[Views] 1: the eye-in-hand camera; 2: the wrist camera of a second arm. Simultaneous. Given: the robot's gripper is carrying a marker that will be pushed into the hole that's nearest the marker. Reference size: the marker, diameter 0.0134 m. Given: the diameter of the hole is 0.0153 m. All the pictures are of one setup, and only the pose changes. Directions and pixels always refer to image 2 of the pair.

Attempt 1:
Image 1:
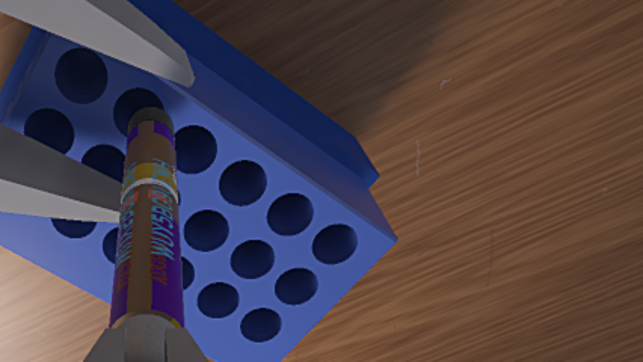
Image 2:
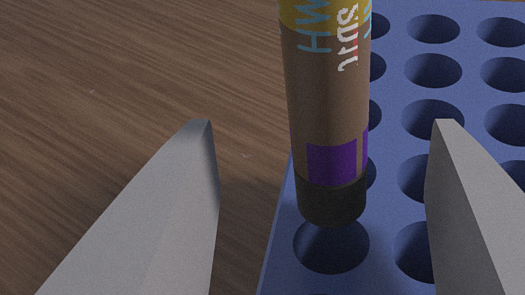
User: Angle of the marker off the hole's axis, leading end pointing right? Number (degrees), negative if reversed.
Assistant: 0
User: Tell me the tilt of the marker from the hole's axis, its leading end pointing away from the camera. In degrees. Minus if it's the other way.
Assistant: 1
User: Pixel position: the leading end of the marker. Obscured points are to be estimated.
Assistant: (331, 204)
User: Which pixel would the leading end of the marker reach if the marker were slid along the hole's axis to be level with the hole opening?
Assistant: (332, 226)
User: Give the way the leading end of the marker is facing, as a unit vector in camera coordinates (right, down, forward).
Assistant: [0.04, 0.68, 0.73]

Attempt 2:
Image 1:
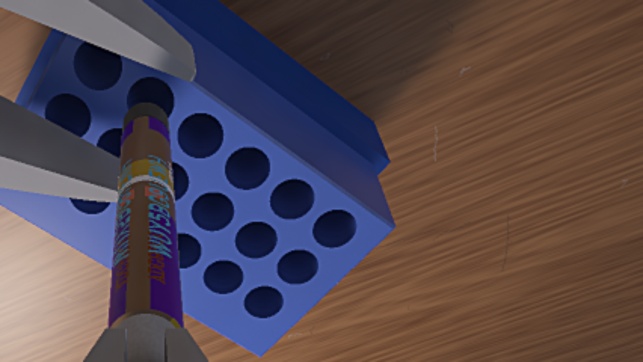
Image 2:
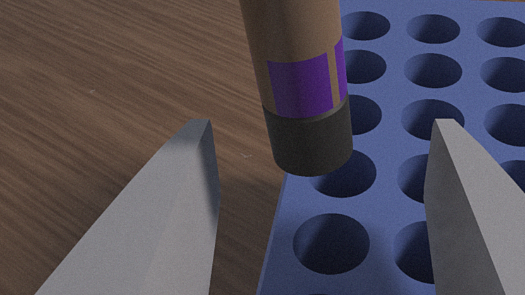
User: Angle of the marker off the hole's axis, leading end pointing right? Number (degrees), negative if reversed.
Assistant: 5
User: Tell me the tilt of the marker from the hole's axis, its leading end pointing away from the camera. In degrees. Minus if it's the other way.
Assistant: -3
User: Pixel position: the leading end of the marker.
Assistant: (313, 153)
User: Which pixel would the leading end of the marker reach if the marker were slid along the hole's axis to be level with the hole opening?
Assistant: (318, 245)
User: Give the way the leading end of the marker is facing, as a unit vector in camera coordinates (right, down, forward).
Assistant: [0.11, 0.72, 0.68]
